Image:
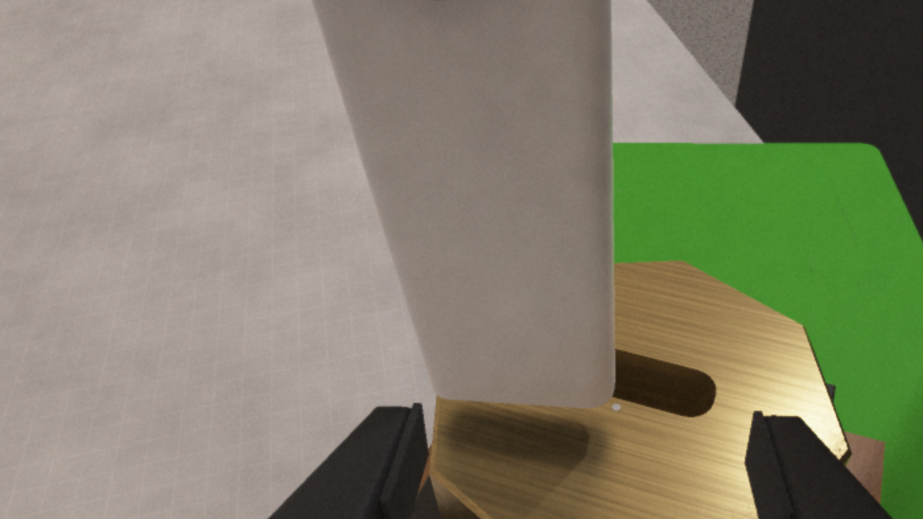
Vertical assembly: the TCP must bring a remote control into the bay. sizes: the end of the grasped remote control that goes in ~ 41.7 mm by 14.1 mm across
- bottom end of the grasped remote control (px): [522, 379]
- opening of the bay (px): [628, 376]
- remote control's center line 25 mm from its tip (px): [509, 300]
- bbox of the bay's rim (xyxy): [543, 338, 716, 417]
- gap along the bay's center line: 10.9 mm
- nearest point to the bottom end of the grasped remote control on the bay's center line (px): [631, 346]
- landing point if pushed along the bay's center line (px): [525, 409]

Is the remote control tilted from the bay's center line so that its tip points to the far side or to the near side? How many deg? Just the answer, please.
0 degrees

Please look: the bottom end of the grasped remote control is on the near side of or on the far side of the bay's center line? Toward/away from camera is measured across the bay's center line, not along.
near side

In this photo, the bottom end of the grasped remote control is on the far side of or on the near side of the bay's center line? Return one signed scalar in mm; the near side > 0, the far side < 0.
10.2

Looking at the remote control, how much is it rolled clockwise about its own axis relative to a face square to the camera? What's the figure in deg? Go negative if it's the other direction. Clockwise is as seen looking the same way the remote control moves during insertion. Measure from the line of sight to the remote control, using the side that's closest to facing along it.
16

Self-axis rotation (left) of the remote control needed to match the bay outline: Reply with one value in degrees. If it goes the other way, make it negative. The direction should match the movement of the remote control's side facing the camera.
13

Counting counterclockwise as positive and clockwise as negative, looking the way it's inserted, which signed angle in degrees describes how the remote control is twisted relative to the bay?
13°

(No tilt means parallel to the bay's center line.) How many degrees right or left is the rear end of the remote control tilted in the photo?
3° left.
